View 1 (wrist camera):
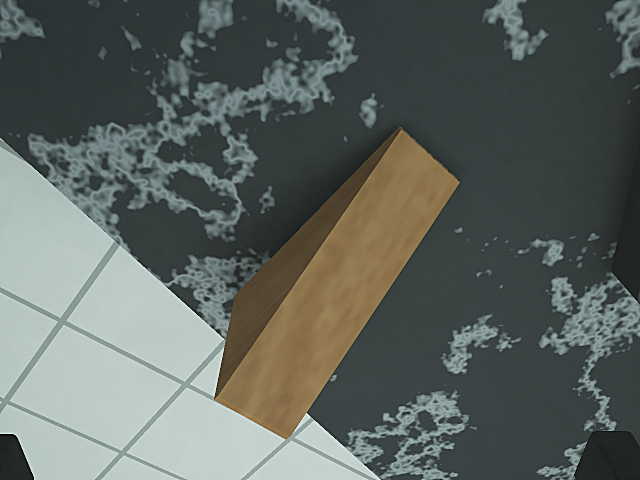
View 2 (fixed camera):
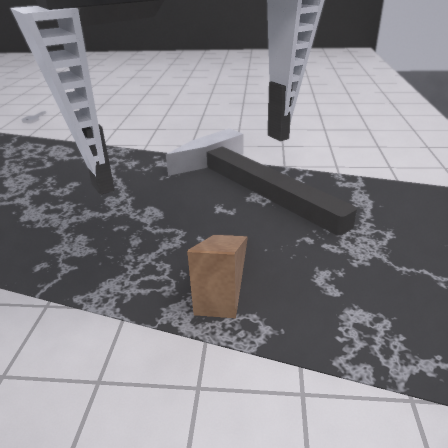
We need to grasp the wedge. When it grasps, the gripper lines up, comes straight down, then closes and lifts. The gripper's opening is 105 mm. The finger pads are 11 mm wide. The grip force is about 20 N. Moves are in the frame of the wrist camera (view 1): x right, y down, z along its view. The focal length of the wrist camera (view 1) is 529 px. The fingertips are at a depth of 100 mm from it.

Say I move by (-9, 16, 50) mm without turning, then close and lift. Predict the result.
The fingers miss it, and close on air.

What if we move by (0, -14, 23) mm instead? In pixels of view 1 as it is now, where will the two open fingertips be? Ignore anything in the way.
(83, 354) and (531, 353)

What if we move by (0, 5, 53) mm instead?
(129, 398) and (491, 397)
